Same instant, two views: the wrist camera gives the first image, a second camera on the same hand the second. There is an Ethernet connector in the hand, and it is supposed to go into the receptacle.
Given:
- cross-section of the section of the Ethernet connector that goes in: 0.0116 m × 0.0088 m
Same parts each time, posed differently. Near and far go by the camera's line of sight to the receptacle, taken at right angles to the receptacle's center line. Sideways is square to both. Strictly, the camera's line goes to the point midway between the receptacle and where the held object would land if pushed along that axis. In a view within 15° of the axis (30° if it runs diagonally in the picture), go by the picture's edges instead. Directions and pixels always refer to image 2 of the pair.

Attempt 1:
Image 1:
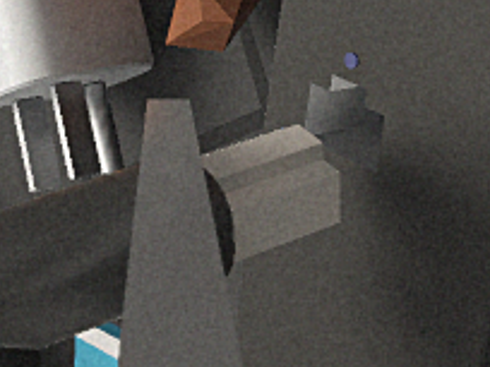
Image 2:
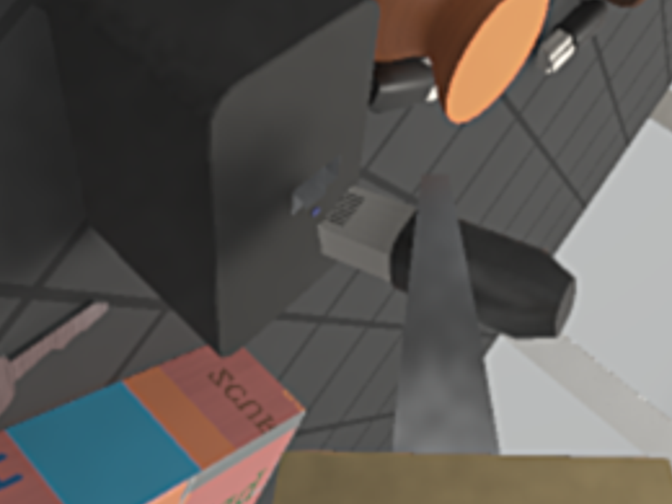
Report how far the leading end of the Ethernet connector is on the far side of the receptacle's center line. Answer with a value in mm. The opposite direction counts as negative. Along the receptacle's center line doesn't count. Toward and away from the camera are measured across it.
-4.6
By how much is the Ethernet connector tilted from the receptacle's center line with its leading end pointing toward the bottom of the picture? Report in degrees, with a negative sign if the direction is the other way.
16
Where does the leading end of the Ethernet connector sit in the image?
(337, 218)

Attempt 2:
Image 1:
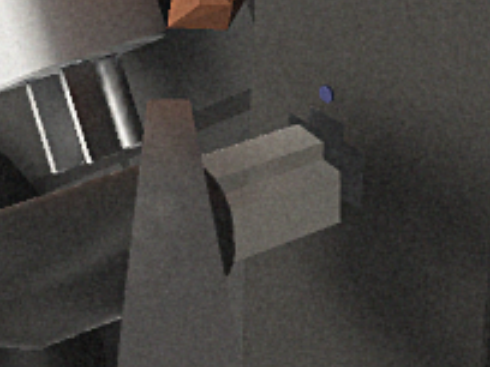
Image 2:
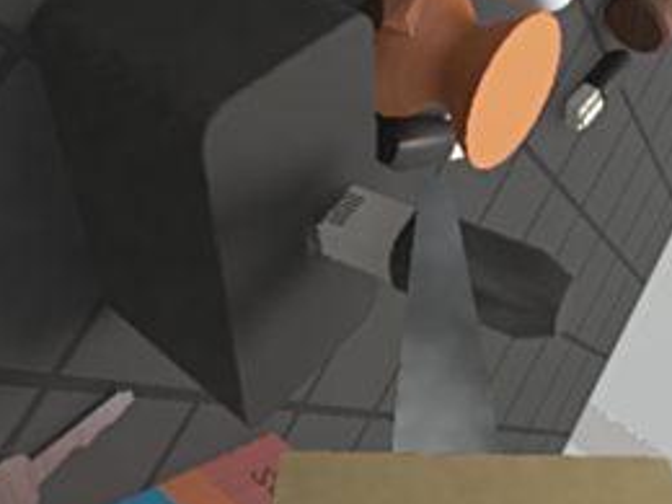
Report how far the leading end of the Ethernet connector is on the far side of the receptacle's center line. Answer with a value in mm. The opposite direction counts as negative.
-1.0
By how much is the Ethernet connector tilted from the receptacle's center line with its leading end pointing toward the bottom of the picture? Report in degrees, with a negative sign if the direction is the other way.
10
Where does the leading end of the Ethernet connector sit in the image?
(337, 218)

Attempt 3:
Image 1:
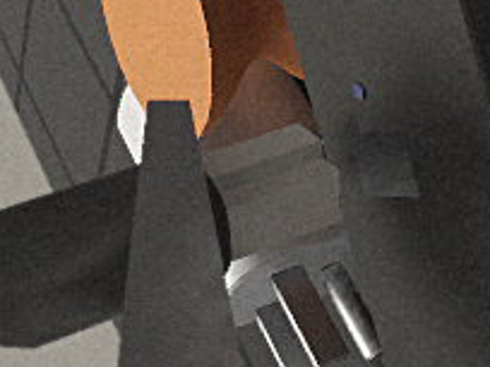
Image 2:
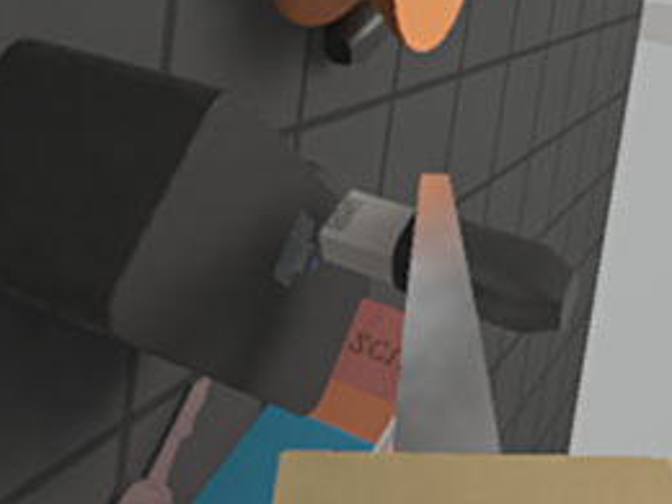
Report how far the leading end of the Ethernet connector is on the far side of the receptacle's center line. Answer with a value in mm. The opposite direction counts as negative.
1.9
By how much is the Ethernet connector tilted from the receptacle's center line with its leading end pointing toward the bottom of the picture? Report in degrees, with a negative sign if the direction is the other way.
0
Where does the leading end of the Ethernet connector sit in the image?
(336, 223)

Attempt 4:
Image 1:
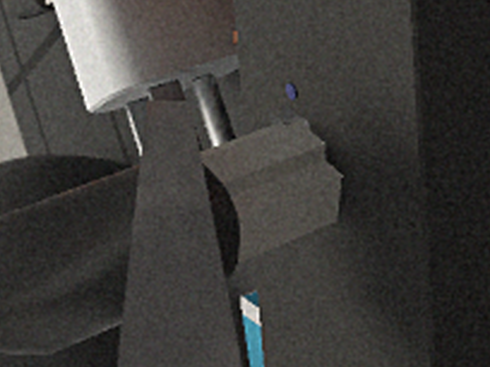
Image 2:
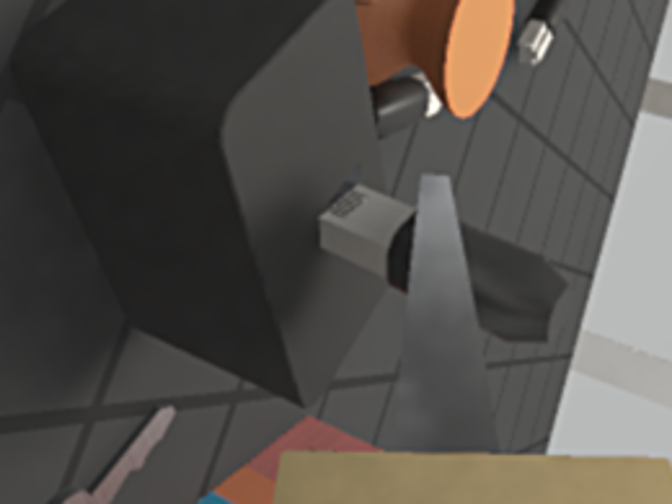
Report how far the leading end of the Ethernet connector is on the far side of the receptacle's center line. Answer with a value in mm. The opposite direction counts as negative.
-2.1
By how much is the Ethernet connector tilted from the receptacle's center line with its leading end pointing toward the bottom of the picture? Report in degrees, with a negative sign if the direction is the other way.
-4
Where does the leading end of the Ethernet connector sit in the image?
(338, 214)

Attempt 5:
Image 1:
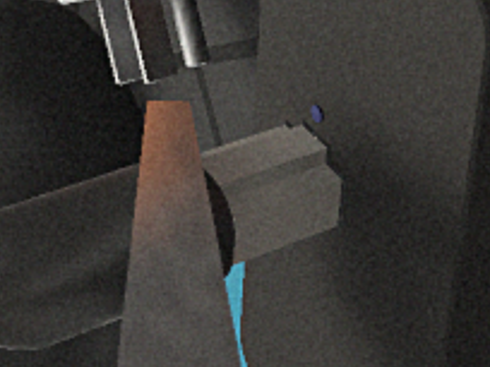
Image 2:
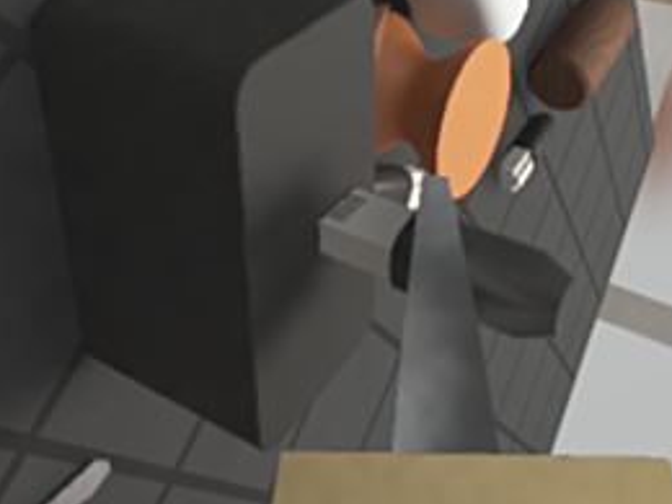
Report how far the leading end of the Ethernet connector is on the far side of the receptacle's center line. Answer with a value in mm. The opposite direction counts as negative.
0.0
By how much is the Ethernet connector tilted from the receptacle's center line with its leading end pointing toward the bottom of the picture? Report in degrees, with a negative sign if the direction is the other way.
0
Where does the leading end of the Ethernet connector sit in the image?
(337, 218)
